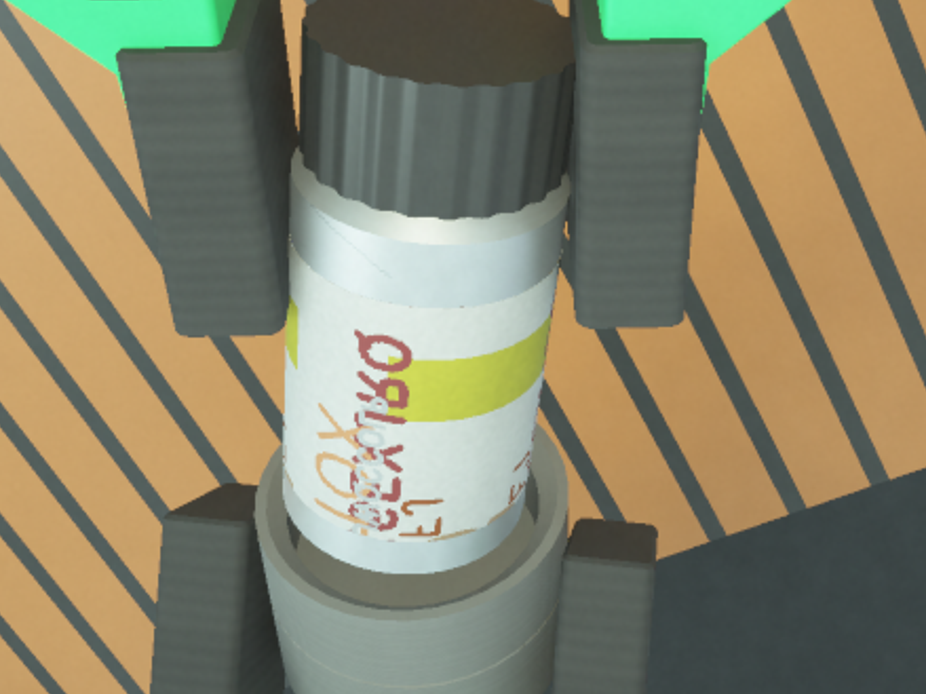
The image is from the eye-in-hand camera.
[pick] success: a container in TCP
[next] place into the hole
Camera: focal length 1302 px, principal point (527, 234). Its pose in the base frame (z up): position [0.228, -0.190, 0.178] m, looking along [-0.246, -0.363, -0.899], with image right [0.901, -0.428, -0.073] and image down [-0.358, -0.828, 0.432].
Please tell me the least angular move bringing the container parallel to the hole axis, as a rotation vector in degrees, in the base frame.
[5, -4, 6]
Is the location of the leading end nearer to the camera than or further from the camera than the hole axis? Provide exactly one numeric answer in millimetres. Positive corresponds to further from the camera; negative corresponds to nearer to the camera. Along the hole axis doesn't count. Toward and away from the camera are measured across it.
-3
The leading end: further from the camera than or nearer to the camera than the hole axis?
Nearer
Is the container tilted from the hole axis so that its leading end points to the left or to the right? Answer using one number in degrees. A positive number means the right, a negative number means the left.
-7.7
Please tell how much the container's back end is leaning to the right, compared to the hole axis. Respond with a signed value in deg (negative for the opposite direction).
+7.7
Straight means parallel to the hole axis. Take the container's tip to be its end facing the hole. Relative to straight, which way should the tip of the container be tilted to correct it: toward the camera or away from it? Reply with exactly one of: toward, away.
away
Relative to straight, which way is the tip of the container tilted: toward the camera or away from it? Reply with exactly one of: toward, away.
toward
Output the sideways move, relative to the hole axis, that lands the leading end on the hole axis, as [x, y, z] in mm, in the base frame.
[0.6, 0.3, -3.0]
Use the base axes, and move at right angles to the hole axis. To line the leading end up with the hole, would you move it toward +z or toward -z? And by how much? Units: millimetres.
3 mm -z
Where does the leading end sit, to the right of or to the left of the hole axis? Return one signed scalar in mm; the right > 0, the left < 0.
-1
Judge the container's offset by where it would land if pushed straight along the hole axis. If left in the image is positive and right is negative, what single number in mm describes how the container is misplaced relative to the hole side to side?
+1 mm
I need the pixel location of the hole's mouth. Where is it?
(412, 490)
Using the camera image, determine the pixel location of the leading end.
(403, 499)
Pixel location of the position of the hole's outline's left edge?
(285, 504)
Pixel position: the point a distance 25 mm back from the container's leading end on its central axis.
(420, 304)
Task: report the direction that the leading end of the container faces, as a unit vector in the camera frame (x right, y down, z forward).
[-0.11, 0.85, 0.51]
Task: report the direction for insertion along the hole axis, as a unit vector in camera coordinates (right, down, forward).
[0.01, 0.80, 0.60]
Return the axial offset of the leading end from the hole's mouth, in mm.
2
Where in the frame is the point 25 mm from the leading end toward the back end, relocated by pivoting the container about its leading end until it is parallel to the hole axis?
(386, 320)
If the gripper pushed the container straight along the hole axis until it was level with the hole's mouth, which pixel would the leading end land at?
(404, 511)
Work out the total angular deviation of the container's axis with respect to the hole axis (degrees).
9.2
